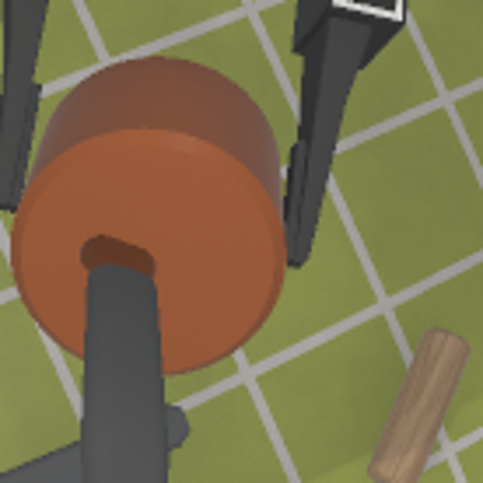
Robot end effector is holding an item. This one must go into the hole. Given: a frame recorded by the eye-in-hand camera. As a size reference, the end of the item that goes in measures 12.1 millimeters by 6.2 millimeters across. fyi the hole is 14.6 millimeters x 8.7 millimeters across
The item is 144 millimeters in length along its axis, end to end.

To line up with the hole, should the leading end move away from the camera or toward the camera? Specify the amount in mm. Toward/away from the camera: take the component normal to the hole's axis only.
Away, 6.8 mm
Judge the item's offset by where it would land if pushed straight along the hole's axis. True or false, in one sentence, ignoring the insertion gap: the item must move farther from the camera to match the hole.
True, it must move farther from the camera.
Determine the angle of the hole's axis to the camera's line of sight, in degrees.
27°
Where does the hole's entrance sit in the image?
(118, 261)
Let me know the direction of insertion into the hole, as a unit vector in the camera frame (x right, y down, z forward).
[0.09, -0.42, 0.90]
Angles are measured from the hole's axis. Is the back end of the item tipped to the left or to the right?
right
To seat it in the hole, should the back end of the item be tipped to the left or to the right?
left
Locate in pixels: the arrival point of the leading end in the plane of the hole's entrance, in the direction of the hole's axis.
(129, 230)
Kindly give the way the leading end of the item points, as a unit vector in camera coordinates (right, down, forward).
[0.01, -0.35, 0.94]
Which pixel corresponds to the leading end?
(121, 276)
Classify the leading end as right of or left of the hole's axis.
Right
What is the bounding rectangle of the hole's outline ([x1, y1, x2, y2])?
[80, 235, 156, 288]
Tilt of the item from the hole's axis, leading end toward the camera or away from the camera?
Away
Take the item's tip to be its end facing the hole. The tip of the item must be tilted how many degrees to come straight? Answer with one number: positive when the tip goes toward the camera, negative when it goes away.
+5°
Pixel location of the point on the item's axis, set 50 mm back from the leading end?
(124, 419)
